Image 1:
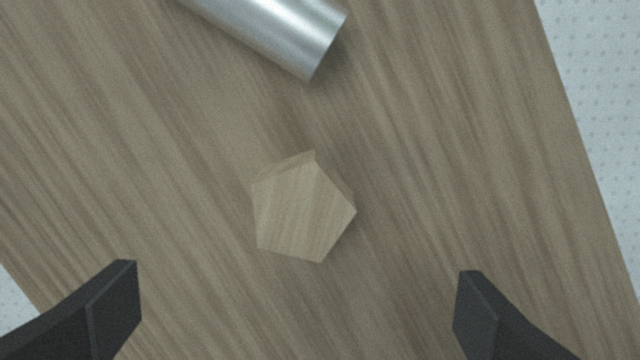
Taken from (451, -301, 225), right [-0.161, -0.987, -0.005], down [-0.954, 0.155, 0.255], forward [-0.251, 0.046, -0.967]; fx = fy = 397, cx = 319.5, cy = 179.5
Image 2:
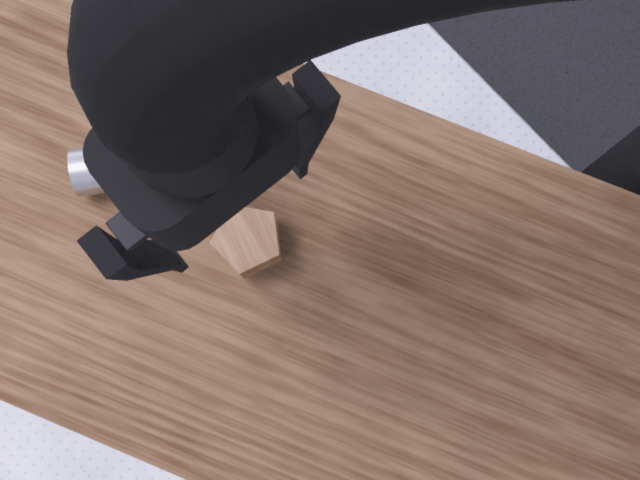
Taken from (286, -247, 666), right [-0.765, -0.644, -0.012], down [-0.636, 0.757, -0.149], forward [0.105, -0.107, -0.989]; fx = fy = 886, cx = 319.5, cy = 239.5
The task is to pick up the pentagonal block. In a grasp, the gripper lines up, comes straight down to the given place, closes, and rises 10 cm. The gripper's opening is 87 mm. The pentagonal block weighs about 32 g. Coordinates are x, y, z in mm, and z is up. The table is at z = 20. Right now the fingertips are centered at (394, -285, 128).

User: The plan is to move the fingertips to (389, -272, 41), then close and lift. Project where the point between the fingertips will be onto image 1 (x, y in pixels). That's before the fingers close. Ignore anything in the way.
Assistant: (282, 214)

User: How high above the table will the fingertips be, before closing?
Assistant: 21 mm

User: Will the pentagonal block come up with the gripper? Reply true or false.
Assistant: true

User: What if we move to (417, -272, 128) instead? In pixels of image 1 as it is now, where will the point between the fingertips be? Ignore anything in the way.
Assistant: (232, 226)

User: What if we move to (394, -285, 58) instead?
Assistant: (306, 211)

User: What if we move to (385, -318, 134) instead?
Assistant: (425, 320)
